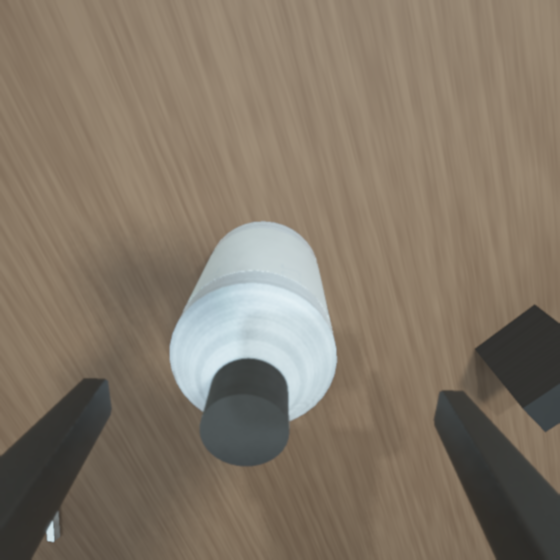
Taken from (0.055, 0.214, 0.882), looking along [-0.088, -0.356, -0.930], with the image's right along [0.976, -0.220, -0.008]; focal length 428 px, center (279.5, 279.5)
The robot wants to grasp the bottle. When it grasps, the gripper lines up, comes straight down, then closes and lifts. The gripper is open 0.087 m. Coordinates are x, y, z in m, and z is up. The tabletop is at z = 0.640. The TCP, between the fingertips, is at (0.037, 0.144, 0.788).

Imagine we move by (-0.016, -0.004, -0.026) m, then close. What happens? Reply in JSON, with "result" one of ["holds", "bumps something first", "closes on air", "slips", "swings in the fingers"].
{"result": "slips"}

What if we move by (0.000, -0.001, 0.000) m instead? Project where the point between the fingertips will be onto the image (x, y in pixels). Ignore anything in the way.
(274, 403)

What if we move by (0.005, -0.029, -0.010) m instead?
(310, 453)

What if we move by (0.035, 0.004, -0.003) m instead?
(399, 356)

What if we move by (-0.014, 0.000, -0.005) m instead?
(226, 397)
